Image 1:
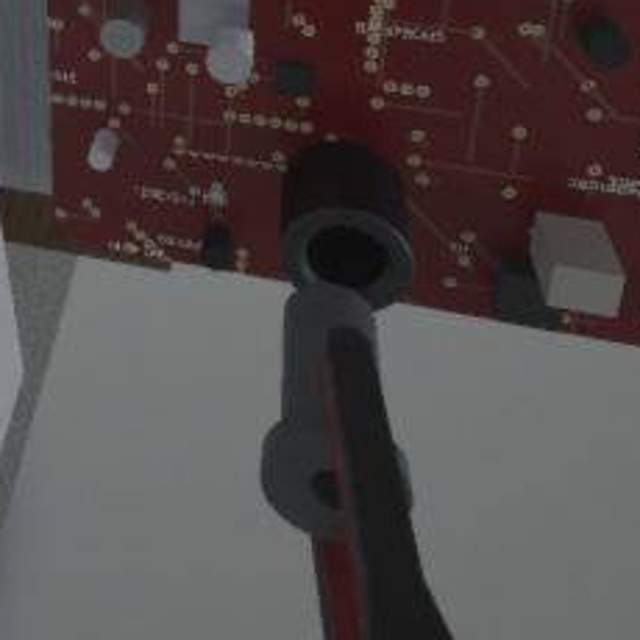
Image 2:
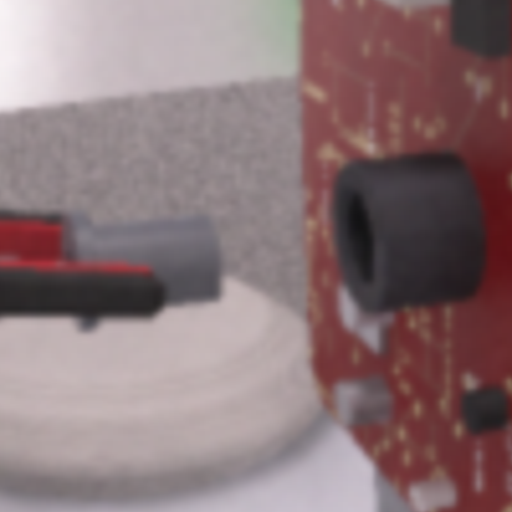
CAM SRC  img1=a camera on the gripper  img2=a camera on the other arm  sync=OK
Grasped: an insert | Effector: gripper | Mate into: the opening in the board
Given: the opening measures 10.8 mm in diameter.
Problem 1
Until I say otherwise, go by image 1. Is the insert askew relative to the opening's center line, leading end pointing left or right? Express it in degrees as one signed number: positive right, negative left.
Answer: -1
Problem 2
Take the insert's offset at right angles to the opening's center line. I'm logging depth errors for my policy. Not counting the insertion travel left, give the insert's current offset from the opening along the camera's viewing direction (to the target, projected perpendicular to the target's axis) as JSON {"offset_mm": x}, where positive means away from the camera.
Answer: {"offset_mm": -8.7}
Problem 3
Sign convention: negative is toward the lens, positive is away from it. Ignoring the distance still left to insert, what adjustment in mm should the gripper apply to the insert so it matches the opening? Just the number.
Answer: 8.7
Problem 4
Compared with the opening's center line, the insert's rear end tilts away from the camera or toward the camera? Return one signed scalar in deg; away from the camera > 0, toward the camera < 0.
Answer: 0
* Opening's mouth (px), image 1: [345, 264]
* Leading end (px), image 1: [329, 318]
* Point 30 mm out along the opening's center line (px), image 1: [359, 535]
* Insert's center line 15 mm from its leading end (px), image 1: [334, 468]
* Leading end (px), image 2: [211, 257]
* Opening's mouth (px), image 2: [355, 238]
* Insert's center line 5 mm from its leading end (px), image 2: [170, 262]
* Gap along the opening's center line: 15.1 mm
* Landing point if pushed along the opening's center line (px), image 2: [332, 243]
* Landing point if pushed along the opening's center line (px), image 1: [326, 210]
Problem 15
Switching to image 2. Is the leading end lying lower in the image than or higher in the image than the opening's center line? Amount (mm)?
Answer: Lower, 0.3 mm
